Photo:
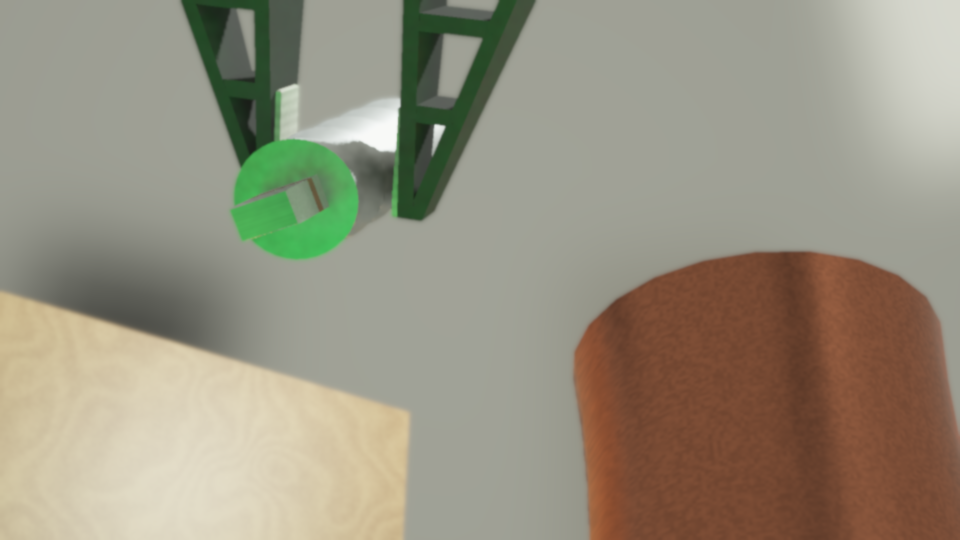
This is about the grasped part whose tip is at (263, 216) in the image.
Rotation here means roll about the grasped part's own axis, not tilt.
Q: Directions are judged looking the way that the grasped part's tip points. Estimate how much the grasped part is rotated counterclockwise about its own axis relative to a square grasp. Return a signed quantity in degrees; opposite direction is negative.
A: -25.5
